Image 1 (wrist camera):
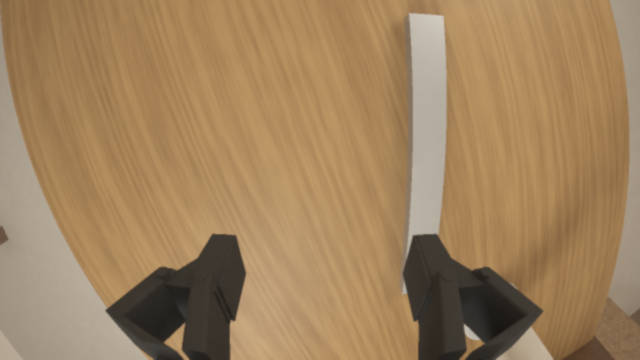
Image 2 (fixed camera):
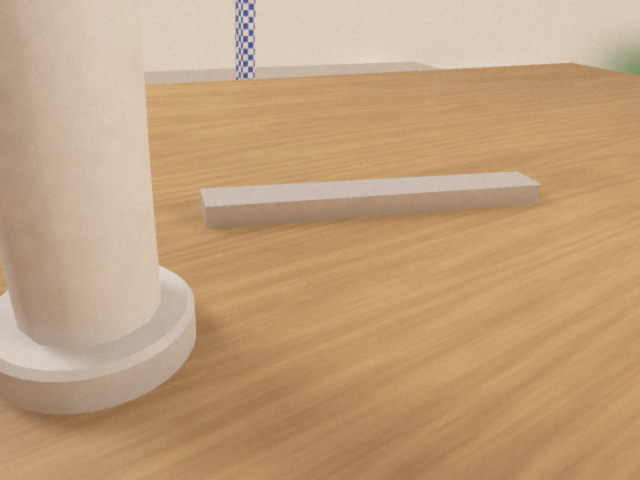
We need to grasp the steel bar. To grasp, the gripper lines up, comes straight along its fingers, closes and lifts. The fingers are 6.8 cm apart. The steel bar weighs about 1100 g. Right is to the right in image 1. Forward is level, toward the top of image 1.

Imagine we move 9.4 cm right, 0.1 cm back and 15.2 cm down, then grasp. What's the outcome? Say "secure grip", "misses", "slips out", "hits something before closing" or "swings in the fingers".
secure grip

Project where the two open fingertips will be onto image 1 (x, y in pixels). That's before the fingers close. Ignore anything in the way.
[391, 165] and [459, 166]
